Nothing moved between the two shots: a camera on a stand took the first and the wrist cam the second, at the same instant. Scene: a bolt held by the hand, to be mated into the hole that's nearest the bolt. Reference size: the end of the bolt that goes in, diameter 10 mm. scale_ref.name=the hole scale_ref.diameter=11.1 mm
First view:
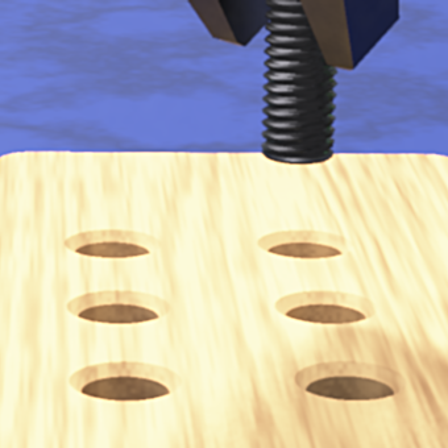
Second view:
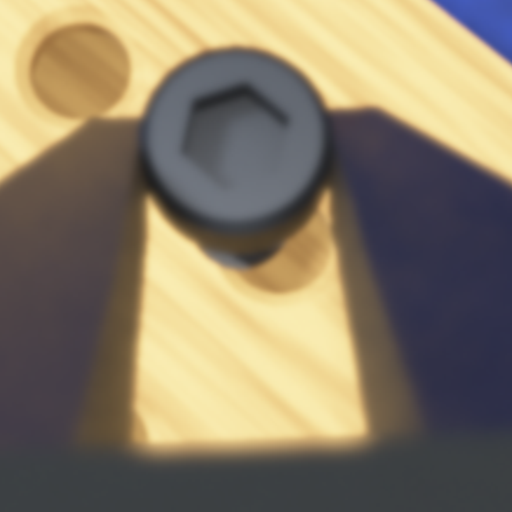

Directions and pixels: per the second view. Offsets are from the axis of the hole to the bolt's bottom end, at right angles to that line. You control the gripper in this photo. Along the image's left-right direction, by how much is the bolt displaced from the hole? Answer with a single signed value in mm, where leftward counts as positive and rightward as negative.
+4.0 mm
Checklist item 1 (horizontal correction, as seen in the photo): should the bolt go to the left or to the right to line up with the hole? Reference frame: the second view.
Right
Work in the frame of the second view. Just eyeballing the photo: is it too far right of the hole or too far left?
It's too far left.
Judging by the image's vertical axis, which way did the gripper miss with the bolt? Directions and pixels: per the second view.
Down
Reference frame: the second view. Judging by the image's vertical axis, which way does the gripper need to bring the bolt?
Up
